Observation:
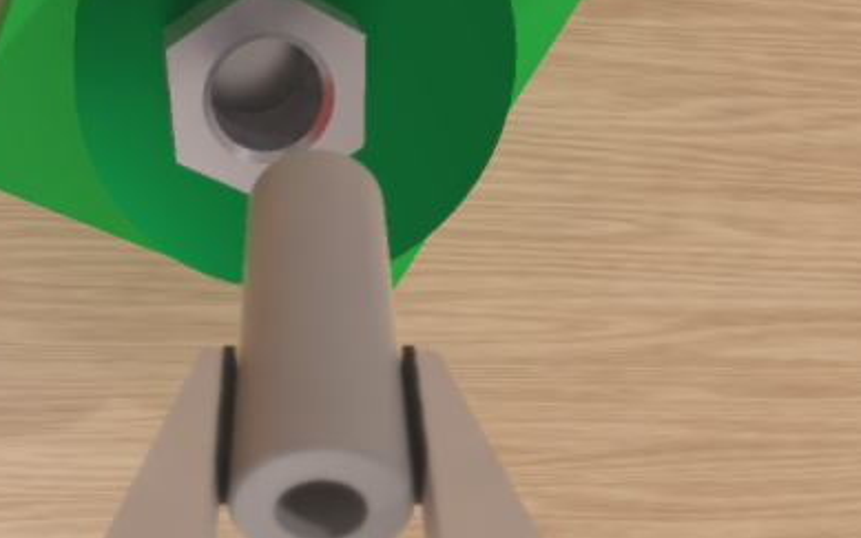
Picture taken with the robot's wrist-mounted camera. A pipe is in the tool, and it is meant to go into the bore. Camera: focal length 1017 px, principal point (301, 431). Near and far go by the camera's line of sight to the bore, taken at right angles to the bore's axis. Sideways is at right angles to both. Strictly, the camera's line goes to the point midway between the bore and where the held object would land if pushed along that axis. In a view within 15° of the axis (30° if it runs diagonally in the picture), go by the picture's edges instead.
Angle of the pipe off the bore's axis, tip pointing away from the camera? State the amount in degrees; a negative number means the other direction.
-3
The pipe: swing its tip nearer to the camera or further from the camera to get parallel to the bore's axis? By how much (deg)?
3 degrees further
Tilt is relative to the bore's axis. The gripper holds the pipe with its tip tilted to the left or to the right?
The tip is tilted to the right.
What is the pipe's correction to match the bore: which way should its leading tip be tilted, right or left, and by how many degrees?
Left, 12 degrees
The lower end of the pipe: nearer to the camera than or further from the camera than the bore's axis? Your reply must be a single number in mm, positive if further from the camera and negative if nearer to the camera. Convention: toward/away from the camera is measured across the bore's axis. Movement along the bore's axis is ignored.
0
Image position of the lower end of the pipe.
(315, 210)
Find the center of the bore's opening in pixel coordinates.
(269, 100)
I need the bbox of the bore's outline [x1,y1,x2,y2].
[212, 41, 324, 155]
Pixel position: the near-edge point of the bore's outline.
(247, 47)
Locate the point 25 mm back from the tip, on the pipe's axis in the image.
(317, 331)
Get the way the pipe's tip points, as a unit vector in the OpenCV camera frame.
[0.00, -0.71, 0.71]
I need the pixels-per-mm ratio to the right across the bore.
6.2
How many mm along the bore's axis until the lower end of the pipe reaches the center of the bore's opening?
40 mm
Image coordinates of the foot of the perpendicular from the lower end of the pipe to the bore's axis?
(314, 208)
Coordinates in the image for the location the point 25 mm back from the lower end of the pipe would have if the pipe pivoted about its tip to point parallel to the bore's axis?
(355, 307)
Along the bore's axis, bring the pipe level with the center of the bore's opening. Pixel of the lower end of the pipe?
(270, 101)
